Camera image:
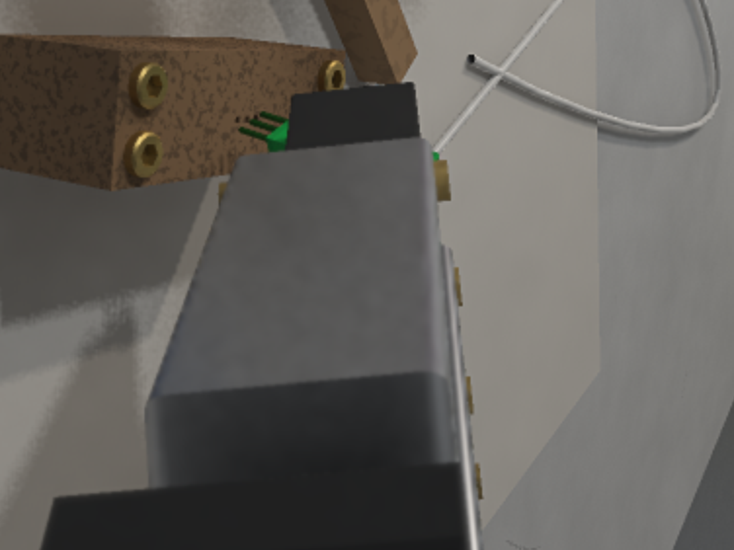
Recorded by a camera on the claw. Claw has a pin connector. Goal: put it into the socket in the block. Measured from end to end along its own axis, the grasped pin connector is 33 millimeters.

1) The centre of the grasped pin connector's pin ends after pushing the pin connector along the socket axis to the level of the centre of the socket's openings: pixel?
(218, 116)
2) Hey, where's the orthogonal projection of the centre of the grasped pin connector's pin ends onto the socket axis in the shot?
(279, 124)
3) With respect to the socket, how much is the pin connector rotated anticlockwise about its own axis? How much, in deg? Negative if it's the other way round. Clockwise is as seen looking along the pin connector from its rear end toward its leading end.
+28
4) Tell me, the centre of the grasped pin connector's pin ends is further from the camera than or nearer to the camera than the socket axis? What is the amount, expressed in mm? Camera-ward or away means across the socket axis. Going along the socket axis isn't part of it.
Nearer, 8.0 mm
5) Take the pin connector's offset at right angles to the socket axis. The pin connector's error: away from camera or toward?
Toward the camera.
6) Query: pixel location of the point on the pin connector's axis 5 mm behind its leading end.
(274, 129)
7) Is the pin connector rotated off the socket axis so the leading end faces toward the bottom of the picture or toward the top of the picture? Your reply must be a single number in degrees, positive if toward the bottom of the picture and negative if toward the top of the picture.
-7
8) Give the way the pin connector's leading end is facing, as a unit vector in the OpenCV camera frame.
[-0.79, -0.23, 0.57]
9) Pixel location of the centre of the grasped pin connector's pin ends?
(250, 121)
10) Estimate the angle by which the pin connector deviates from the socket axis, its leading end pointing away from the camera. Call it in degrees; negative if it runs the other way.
+4
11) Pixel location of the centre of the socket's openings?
(247, 119)
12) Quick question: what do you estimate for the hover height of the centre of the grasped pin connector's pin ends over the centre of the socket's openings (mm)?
6.5 mm
